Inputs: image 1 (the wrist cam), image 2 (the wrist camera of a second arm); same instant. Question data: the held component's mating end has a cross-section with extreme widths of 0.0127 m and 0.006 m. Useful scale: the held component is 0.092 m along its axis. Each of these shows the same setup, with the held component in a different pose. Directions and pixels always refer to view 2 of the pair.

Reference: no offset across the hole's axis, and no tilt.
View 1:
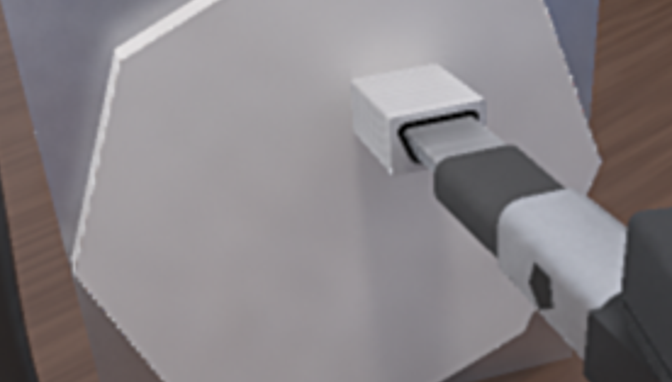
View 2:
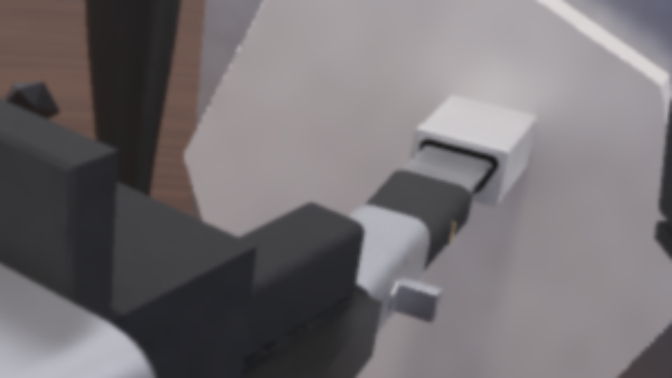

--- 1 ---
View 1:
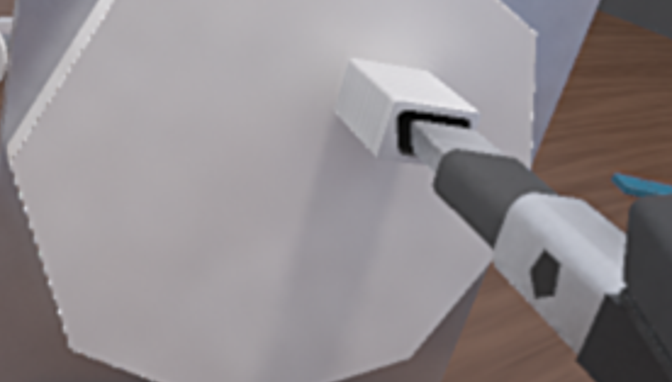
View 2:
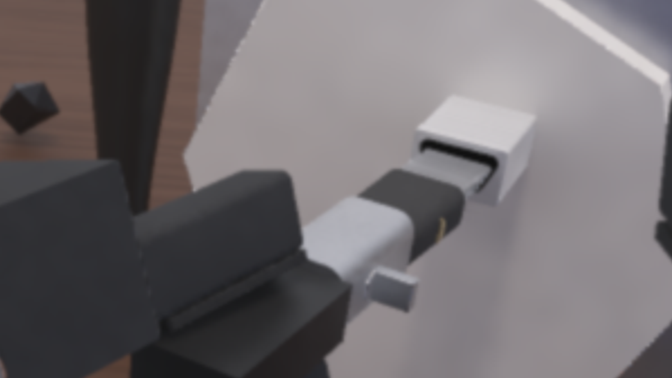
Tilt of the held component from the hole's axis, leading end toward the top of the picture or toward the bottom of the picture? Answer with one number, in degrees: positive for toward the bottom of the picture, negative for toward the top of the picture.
2.5
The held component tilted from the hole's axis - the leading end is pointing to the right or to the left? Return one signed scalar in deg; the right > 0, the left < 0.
4.1
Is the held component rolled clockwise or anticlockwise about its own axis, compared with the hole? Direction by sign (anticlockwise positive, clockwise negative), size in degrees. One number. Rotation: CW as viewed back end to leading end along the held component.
0.6
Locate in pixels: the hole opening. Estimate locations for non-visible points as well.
(455, 168)

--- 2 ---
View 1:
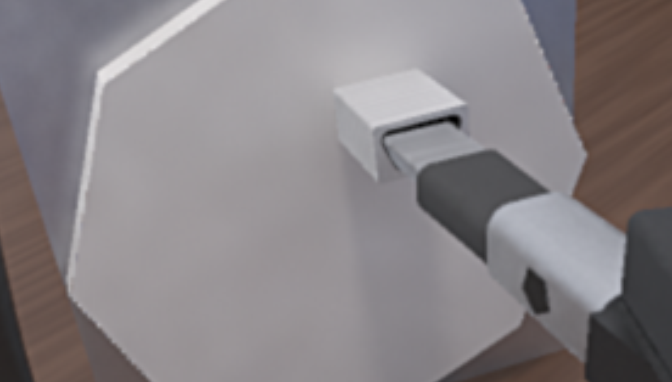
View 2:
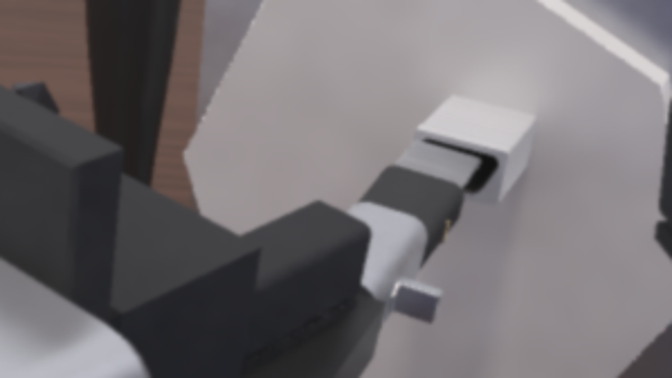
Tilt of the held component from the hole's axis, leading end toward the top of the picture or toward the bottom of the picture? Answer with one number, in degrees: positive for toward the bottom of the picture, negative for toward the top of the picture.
-0.2
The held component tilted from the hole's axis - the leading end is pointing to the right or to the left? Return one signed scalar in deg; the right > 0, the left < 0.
-2.3
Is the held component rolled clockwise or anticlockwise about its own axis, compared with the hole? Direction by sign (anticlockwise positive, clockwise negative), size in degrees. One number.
-2.6
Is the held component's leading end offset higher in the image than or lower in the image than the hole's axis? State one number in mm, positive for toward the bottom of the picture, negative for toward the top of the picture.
-1.1
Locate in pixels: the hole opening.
(455, 168)
